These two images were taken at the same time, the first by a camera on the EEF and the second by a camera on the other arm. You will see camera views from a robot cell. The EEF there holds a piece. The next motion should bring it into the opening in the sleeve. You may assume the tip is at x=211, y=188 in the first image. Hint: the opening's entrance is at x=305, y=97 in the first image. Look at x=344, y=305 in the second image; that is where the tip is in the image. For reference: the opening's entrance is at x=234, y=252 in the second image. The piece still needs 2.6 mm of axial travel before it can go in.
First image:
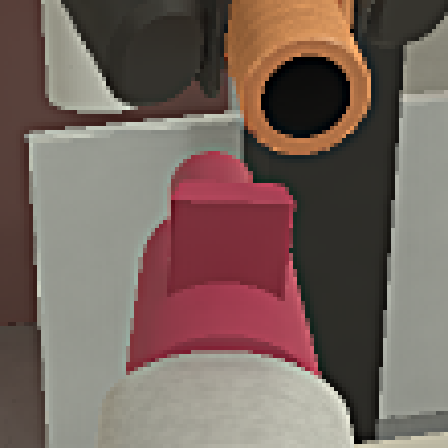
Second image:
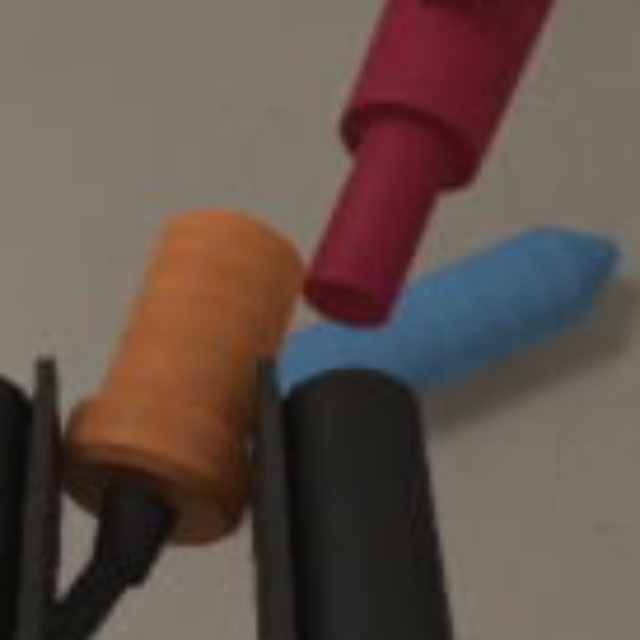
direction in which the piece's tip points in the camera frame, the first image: [0.08, -0.53, 0.84]
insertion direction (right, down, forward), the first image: [0.00, -0.59, 0.81]

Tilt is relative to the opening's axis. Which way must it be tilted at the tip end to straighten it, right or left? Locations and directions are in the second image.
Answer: right
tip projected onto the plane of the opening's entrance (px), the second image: x=336, y=329
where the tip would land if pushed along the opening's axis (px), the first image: x=209, y=175

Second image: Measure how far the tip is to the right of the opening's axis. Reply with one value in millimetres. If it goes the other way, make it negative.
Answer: 10.2
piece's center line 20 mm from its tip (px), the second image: x=420, y=119
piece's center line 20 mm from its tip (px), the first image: x=216, y=287
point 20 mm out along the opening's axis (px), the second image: x=302, y=66
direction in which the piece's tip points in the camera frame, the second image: [-0.38, 0.87, -0.32]

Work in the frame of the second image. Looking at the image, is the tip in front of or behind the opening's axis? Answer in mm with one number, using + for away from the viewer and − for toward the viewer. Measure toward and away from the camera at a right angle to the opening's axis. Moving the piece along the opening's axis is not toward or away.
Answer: 6.4

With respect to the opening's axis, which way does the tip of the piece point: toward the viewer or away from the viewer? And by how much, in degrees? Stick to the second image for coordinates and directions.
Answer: 4° away

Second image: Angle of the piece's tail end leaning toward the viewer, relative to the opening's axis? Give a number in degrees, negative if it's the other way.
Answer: 4
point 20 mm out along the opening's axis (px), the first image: x=341, y=199
